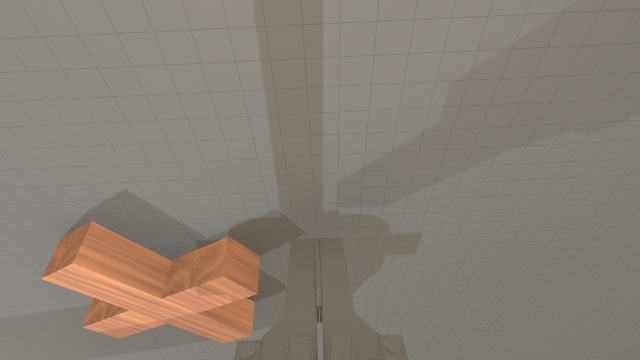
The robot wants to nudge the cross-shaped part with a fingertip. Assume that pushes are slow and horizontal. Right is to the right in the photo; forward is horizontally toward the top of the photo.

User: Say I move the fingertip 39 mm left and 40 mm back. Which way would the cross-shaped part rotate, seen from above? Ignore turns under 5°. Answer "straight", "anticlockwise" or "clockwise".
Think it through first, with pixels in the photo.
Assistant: The push goes from (316, 249) to (233, 296).
In the photo, it goes mostly left.
The center of mass is at (168, 292). Projected to the push's height, it's at (166, 303).
The push's line passes below the center of mass.
Pushing left, below the center of mass, turns it clockwise.
Answer: clockwise

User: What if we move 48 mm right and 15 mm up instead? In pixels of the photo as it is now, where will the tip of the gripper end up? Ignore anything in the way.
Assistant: (453, 281)
